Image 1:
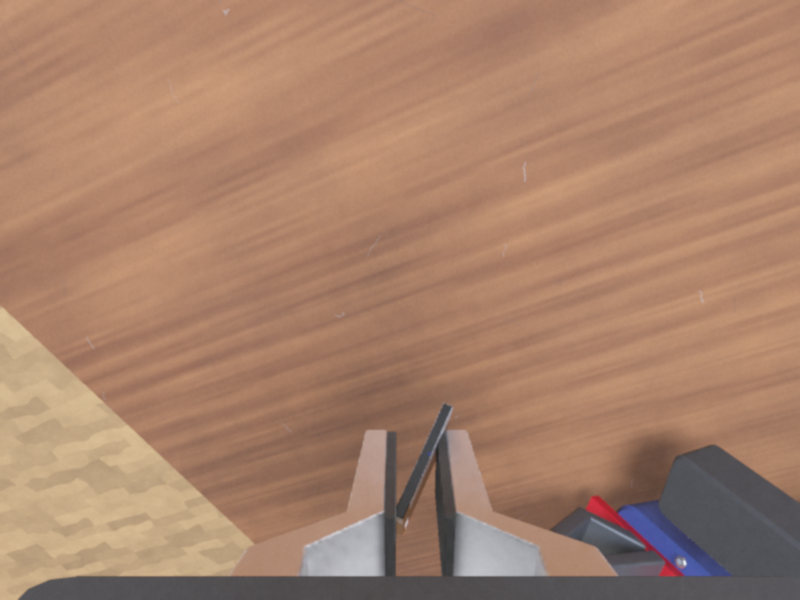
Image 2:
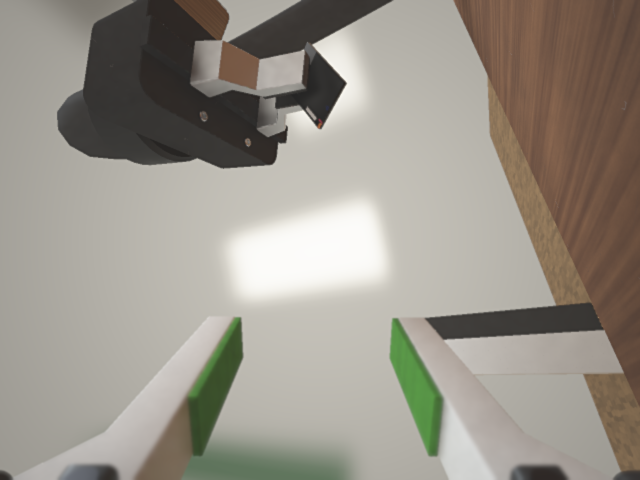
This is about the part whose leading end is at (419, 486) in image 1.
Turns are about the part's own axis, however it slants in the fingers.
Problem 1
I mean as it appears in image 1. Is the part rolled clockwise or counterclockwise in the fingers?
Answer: Clockwise
